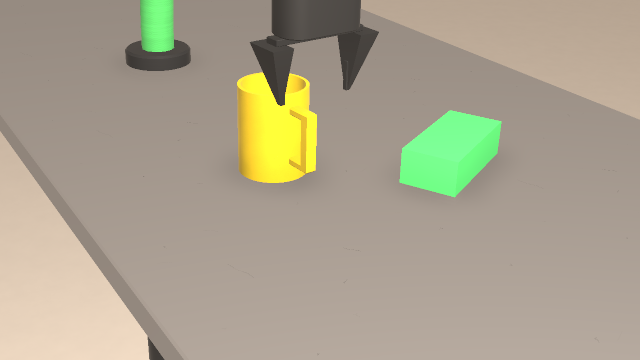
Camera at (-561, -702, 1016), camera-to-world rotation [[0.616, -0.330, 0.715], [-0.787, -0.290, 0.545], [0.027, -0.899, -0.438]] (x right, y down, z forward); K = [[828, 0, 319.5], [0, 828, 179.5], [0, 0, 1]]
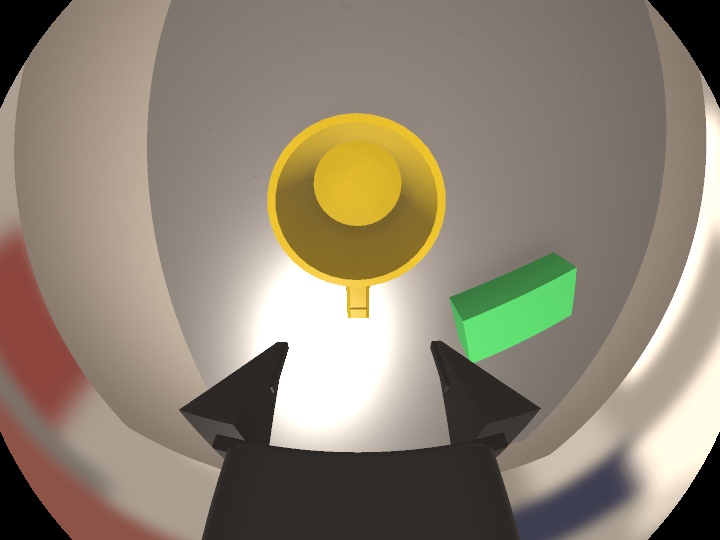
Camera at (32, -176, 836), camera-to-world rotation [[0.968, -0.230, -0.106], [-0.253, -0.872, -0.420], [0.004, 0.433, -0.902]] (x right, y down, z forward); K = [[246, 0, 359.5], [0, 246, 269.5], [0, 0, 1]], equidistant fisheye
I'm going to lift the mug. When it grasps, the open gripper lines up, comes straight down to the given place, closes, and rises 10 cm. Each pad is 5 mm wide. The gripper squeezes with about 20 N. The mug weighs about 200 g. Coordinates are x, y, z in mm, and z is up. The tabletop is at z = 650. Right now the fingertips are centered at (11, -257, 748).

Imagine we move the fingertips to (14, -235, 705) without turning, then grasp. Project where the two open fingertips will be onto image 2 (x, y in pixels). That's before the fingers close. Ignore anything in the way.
(295, 267) and (413, 267)

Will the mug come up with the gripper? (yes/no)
yes

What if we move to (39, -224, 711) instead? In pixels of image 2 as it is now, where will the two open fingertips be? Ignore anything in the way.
(327, 245) and (453, 246)

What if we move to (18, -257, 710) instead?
(313, 300) and (426, 300)
